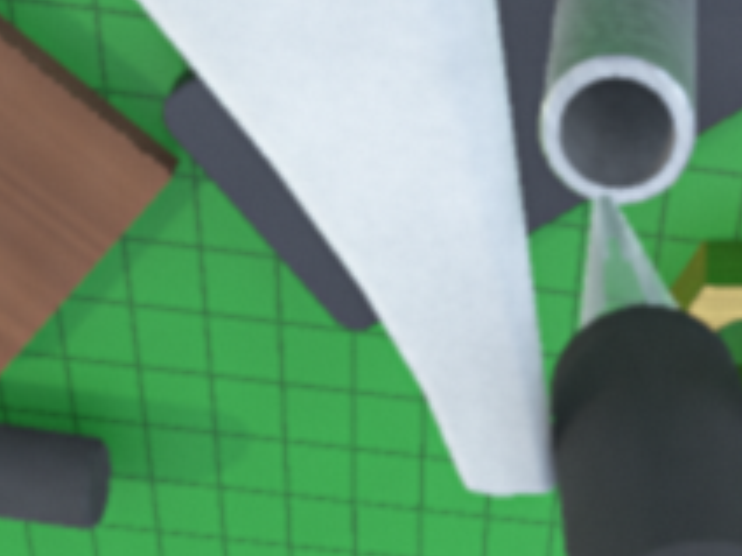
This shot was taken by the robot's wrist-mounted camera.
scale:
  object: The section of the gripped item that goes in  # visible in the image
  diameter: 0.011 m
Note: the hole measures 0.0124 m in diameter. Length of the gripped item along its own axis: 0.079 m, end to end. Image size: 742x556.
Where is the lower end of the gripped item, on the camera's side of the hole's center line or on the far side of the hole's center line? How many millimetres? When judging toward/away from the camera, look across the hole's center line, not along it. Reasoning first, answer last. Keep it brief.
Tip at (604, 205), hole at (617, 134)
Gap along the axis ≈ 11.6 mm
Pushed straight in, it lands at (608, 151)
Its miss has a component of 17.6 px away from the camera
Scale that way ≈ 9.15 px/mm
Offset = 17.6 / 9.15 = 1.9 mm
Final answer: far side, 1.9 mm
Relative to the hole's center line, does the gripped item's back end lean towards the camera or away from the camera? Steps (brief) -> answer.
If it were straight, the gripped item would be seen about 28° from end-on
It's seen about 19° from end-on
Its back end leans 28 - 19 = 9° towards the camera, so its tip points away from the camera
Final answer: towards
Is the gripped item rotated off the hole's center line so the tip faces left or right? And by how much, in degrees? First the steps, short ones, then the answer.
Tip at (604, 205)
50 mm back along its center line: (653, 434)
If it were straight, that would be at (580, 522)
The difference has a component of 64.9 px right
At about 13.15 px/mm, that's 64.9 / 13.15 = 4.9 mm
Its back end leans asin(4.9 / 50) = 6° that way, so its tip points left
Final answer: left, 6°
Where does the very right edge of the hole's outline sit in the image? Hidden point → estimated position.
(676, 139)
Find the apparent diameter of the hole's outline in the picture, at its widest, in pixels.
119 px
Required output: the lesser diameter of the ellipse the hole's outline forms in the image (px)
113 px
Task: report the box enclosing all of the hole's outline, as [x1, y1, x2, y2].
[558, 76, 676, 189]
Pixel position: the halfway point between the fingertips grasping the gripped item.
(656, 469)
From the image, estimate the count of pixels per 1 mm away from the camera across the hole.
9.2
